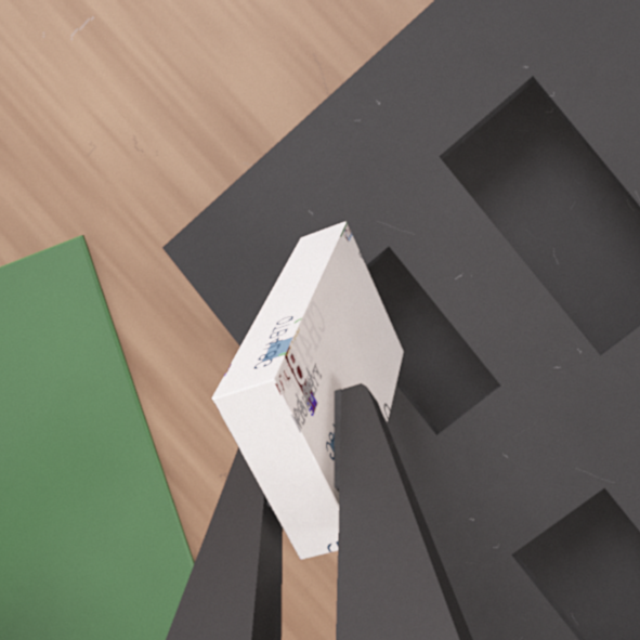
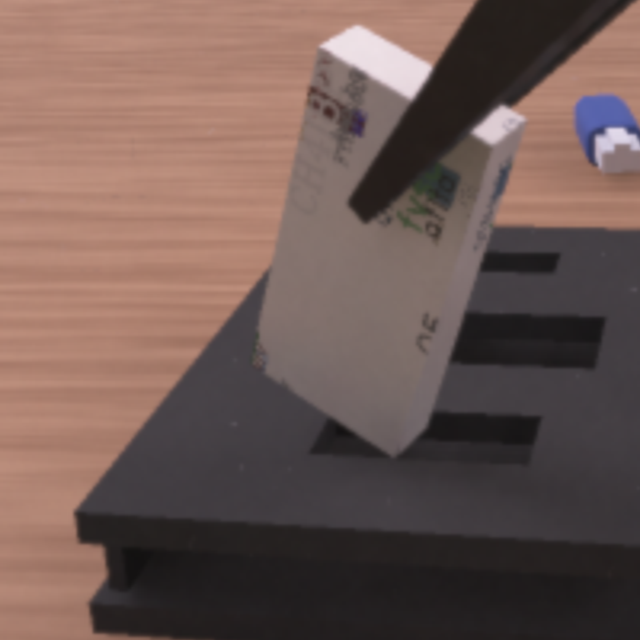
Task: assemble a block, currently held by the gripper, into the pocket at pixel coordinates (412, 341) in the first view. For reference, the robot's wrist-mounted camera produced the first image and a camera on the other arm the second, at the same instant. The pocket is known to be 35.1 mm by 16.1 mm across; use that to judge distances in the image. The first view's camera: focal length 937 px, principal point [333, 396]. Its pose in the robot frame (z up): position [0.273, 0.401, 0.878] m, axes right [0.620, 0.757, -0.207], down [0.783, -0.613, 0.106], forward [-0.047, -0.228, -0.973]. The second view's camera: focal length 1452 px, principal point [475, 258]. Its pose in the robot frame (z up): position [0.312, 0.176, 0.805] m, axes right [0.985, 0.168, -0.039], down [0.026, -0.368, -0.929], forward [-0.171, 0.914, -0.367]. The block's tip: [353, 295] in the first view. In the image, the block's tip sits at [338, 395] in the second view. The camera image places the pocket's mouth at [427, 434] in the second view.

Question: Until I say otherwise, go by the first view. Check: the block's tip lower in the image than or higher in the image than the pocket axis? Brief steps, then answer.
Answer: Tip at [353, 295], pocket at [412, 341]
Gap along the axis ≈ 7.6 mm
Pushed straight in, it lands at [360, 295]
Its miss has a component of 45.2 px up in the image
Scale that way ≈ 5.06 px/mm
Offset = 45.2 / 5.06 = 8.9 mm
Answer: higher
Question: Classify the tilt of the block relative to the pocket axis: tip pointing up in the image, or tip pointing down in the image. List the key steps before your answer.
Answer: Tip at [353, 295]
50 mm back along its center line: [302, 435]
If it were straight, that would be at [286, 296]
The difference has a component of 141.2 px down in the image
At about 7.0 px/mm, that's 141.2 / 7.0 = 20.2 mm
Its back end leans asin(20.2 / 50) = 24° that way, so its tip points up in the image
Answer: up
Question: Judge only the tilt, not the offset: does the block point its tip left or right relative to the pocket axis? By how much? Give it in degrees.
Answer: left, 1 deg
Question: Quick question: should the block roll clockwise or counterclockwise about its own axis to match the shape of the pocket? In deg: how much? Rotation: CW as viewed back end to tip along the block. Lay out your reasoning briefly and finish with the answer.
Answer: Across its tip, its midline runs from [331, 303] to [375, 288]
Matched to the pocket, that would run from [336, 309] to [371, 281]
So it's rolled about 20° clockwise
Answer: counterclockwise, 20 deg
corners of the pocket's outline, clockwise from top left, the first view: [327, 298], [388, 245], [501, 385], [436, 435]
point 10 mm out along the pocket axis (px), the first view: [406, 343]
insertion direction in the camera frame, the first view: [0.21, -0.11, 0.97]
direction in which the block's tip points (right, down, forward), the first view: [0.17, -0.50, 0.85]
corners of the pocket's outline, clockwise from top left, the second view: [334, 406], [542, 416], [529, 465], [308, 453]
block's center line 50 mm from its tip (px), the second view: [406, 143]
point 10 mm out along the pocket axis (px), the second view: [424, 378]
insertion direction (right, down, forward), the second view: [0.04, 0.93, 0.37]
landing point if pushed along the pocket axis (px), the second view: [341, 438]
